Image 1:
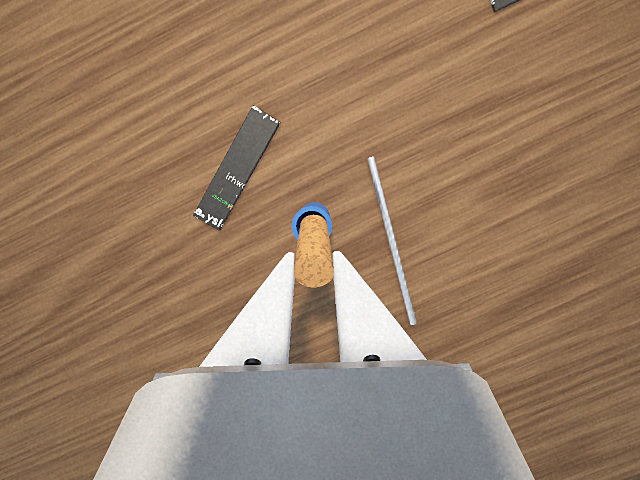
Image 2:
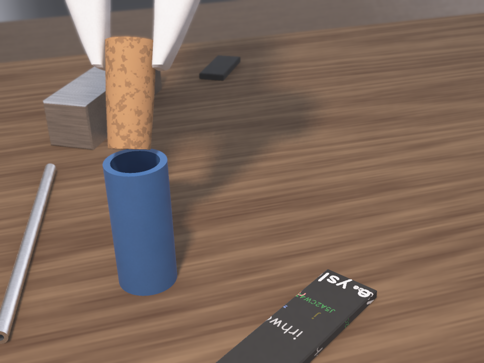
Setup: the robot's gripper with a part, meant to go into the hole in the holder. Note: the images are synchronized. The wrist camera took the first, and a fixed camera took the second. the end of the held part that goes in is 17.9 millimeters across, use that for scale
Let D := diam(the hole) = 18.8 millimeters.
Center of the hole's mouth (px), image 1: (311, 226)
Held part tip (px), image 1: (313, 226)
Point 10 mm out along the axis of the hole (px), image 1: (311, 228)
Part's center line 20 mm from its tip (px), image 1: (313, 247)
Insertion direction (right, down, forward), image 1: [0.00, -0.14, 0.99]
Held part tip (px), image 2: (129, 149)
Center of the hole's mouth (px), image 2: (135, 161)
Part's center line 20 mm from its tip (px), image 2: (130, 95)
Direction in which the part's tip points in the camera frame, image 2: [-0.02, 1.00, 0.04]
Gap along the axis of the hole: 5.5 mm
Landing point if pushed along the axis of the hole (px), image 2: (130, 162)
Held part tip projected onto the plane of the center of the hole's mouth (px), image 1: (314, 225)
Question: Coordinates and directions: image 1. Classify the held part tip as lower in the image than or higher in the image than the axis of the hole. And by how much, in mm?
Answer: 0.7 mm higher
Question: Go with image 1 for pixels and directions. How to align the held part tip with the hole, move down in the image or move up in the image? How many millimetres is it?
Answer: 0.7 mm down
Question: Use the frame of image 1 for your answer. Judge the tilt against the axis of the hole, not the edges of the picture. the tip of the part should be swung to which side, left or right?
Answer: right
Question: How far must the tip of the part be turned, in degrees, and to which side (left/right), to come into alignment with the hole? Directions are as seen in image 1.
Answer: 2 degrees, right
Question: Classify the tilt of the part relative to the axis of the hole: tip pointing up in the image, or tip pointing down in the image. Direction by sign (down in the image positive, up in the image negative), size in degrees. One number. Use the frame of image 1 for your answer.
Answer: -26
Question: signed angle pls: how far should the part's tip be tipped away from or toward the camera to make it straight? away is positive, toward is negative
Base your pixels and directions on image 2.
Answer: +25°
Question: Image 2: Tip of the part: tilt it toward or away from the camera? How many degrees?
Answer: Away, 25°
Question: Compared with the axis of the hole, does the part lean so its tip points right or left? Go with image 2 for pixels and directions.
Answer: Left
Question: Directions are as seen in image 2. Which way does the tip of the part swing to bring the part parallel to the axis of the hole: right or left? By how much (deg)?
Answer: 7° right
